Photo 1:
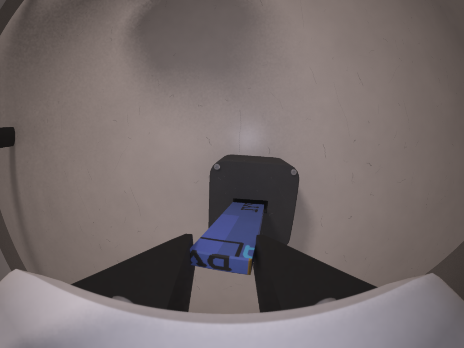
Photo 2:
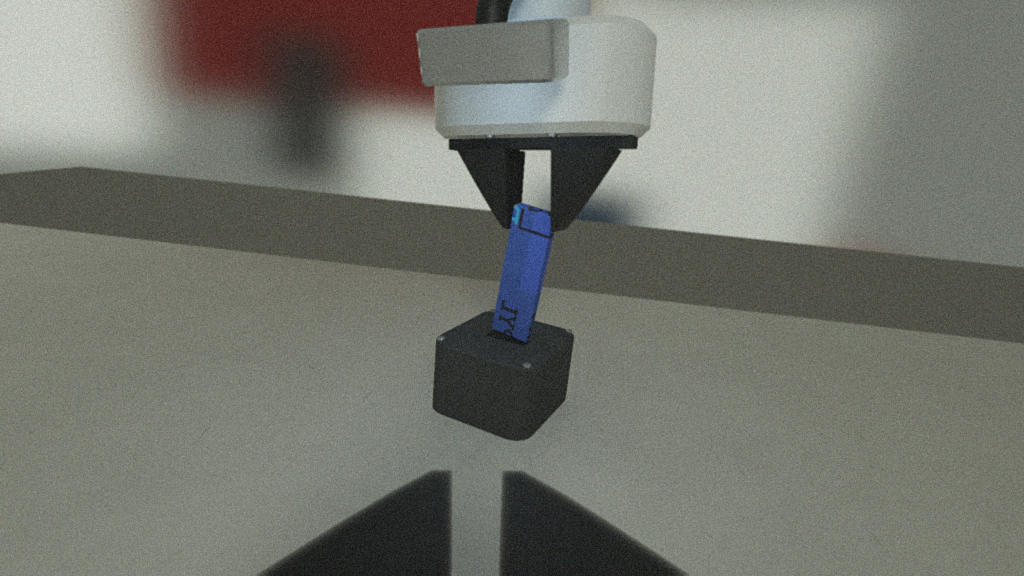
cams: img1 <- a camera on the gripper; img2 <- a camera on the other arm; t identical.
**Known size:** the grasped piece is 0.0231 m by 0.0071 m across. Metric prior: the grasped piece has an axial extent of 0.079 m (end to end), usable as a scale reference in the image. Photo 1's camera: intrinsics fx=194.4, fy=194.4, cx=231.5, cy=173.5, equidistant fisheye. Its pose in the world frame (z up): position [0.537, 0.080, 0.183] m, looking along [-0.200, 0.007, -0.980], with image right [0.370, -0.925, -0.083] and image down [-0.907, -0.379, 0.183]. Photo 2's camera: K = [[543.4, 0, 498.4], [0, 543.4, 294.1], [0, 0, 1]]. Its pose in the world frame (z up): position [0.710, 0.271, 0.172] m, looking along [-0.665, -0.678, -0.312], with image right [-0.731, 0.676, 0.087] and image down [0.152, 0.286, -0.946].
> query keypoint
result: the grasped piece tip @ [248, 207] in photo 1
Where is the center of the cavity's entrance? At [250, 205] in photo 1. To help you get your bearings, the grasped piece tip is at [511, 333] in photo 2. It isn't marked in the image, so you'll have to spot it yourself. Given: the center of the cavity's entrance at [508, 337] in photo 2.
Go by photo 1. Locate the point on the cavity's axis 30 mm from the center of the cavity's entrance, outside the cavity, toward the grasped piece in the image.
[250, 222]
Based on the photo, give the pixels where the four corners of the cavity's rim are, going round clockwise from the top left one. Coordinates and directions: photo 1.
[233, 198], [268, 200], [266, 213], [232, 210]
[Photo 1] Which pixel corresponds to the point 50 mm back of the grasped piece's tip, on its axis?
[234, 233]
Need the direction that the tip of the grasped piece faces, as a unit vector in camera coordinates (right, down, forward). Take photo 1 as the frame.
[0.21, -0.09, 0.97]
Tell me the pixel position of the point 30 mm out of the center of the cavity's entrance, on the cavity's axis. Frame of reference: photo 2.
[512, 290]
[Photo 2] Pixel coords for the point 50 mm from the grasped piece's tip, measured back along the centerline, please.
[526, 257]
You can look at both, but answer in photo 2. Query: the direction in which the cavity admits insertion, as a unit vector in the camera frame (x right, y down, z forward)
[-0.09, 0.95, 0.31]
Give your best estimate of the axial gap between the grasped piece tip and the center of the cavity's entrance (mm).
3.1 mm
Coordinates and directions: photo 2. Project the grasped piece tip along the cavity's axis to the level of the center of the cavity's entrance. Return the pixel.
[510, 338]
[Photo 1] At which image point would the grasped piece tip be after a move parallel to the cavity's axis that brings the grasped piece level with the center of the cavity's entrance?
[248, 206]
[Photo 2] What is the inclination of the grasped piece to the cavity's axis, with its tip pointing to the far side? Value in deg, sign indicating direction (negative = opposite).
8
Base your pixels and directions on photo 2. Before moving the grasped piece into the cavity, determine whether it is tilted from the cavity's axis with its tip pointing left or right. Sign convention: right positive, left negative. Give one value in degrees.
-5
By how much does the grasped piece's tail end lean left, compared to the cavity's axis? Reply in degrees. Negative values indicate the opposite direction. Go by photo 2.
-5
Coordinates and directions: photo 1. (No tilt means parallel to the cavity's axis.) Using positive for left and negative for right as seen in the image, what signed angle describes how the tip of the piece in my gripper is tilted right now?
-7°
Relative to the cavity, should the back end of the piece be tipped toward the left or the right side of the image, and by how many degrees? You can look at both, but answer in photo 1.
Toward the right side, 7 degrees
